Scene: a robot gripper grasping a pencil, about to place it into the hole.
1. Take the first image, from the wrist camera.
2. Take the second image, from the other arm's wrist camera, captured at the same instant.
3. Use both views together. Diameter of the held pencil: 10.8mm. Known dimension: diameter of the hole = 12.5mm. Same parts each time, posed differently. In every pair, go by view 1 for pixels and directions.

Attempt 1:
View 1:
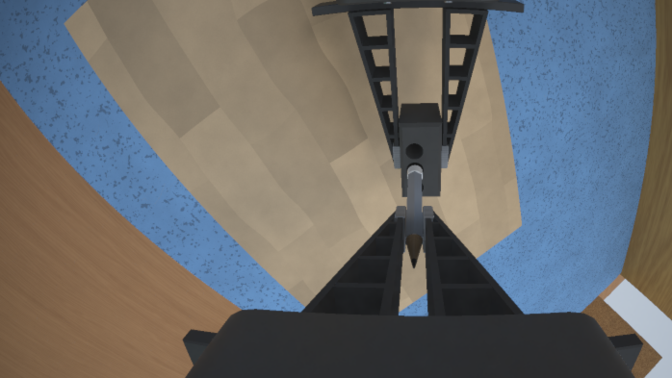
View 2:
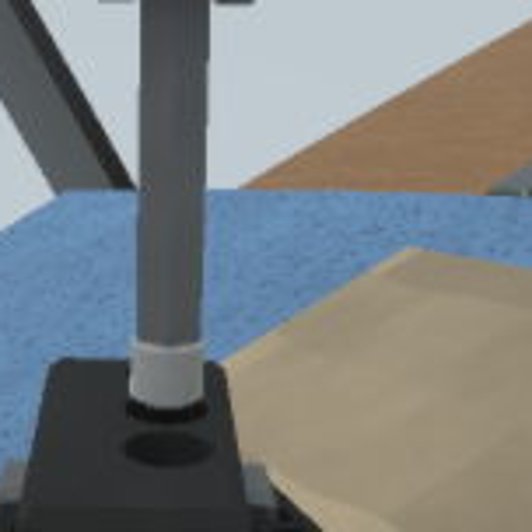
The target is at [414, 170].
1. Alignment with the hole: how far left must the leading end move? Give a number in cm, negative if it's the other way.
0.0

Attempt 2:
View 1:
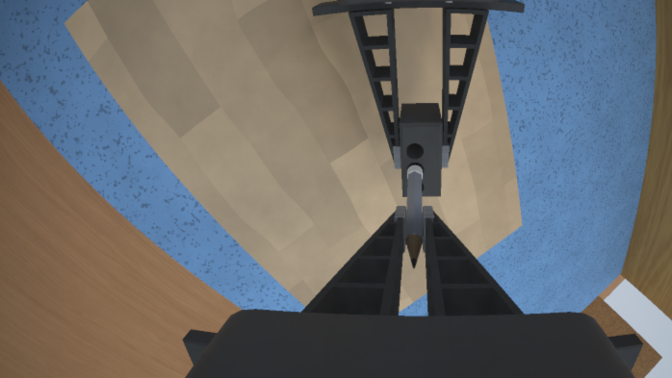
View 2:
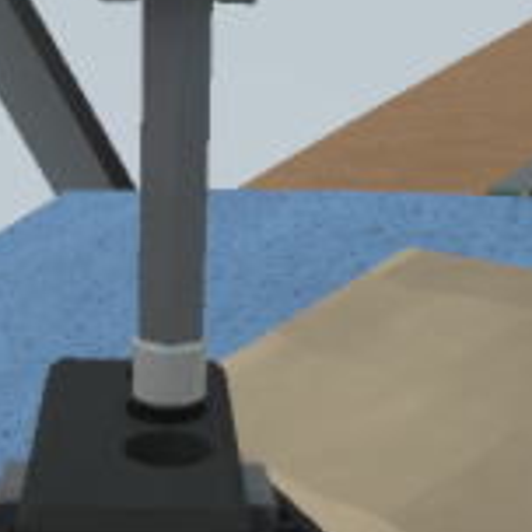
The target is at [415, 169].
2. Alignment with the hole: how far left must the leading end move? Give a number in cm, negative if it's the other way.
0.0

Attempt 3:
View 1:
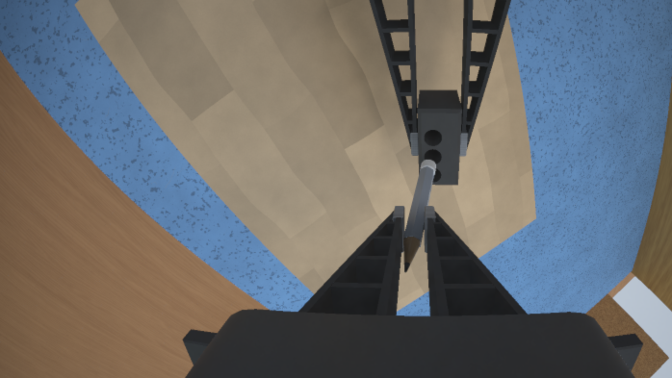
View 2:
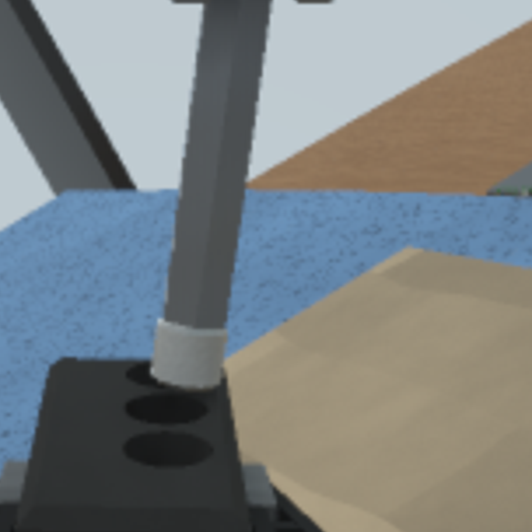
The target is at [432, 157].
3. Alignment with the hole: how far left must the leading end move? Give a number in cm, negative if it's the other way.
-0.3
